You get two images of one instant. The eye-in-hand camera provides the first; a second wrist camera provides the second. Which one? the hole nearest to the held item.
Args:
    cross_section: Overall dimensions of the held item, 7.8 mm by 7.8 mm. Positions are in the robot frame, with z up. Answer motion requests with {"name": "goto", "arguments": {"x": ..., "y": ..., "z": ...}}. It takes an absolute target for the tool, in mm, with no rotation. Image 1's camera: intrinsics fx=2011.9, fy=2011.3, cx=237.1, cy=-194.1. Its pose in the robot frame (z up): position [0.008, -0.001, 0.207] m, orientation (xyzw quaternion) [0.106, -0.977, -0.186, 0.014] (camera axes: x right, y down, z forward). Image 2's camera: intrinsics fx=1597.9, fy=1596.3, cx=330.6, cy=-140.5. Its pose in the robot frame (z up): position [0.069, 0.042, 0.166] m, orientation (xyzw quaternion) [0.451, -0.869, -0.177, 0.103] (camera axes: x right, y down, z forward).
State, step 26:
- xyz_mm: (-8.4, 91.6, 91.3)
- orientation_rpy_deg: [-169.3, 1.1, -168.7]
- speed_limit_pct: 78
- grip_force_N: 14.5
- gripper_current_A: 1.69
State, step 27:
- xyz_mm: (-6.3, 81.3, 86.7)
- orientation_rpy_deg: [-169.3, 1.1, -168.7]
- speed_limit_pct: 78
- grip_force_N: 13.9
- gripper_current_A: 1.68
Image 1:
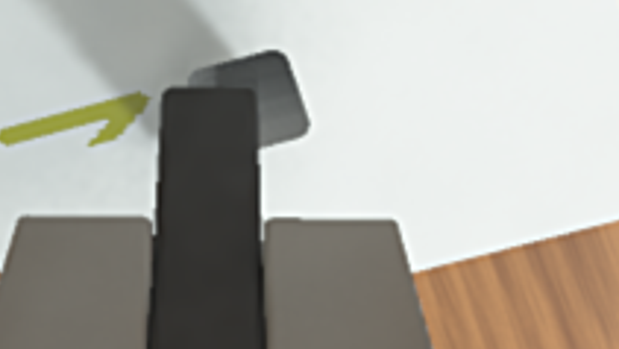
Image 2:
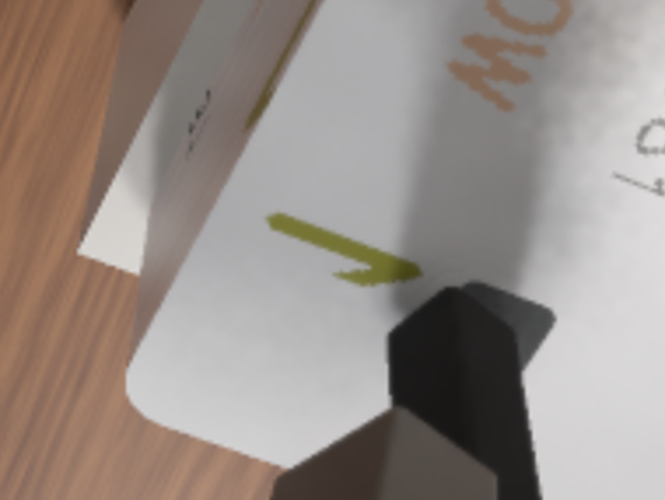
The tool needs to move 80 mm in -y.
{"name": "goto", "arguments": {"x": -6.3, "y": 1.3, "z": 86.7}}
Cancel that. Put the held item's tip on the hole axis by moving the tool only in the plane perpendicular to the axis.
{"name": "goto", "arguments": {"x": -9.1, "y": 79.3, "z": 86.7}}
